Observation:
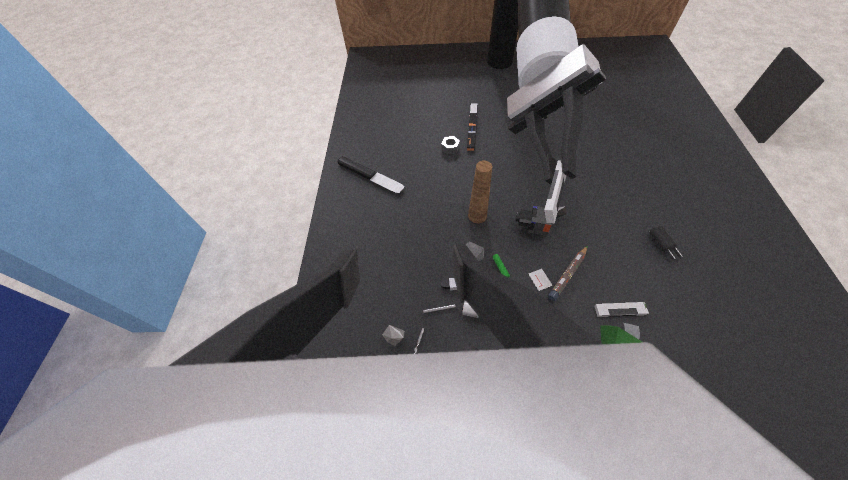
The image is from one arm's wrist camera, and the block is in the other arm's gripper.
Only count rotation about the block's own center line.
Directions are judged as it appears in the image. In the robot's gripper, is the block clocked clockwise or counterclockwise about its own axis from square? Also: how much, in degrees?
clockwise, 26°

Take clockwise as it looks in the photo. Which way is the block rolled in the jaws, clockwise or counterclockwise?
clockwise
